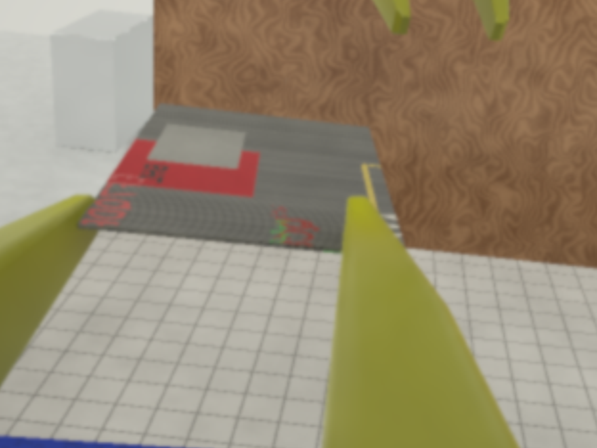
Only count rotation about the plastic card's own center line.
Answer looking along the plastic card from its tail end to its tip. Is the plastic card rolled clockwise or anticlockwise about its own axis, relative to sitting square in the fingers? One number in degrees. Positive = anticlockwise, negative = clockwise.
-7
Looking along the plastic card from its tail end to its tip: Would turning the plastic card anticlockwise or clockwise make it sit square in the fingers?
Anticlockwise
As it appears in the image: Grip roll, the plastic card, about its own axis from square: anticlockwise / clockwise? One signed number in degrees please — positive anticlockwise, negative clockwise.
-7
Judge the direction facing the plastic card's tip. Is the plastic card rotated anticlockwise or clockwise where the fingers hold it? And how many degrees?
7° anticlockwise
